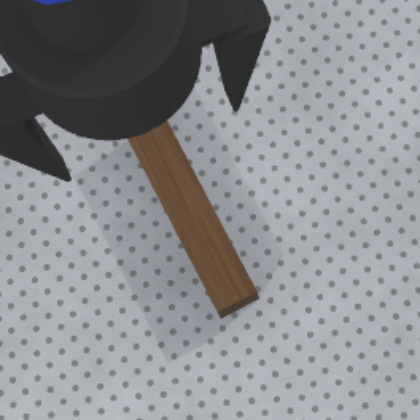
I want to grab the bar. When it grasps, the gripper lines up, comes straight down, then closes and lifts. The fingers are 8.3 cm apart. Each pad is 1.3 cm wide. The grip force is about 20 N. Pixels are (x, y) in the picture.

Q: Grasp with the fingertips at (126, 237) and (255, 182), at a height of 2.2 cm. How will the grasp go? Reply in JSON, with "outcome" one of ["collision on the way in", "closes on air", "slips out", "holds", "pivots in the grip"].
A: {"outcome": "holds"}
